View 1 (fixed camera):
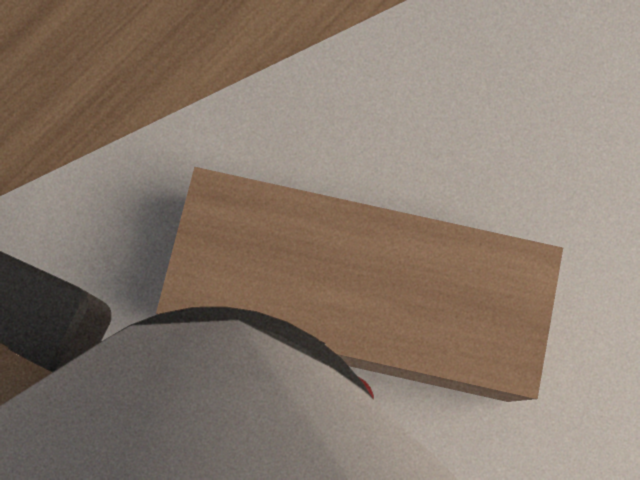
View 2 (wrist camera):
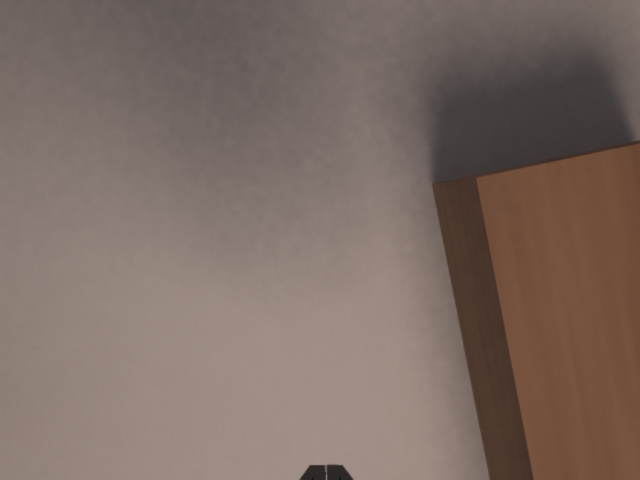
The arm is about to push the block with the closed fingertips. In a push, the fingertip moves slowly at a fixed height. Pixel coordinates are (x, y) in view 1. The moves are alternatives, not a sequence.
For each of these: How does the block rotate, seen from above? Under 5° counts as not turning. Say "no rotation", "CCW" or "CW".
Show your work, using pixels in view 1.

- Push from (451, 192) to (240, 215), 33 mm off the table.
Center of mass: (358, 289)
Looking along the push, its line passes 38 mm right of the center of mass.
Pushing on the right turns it counterclockwise.
Answer: CCW

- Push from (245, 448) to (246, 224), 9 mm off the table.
Center of mass: (358, 289)
Looking along the push, its line passes 51 mm left of the center of mass.
Pushing on the left turns it clockwise.
Answer: CW
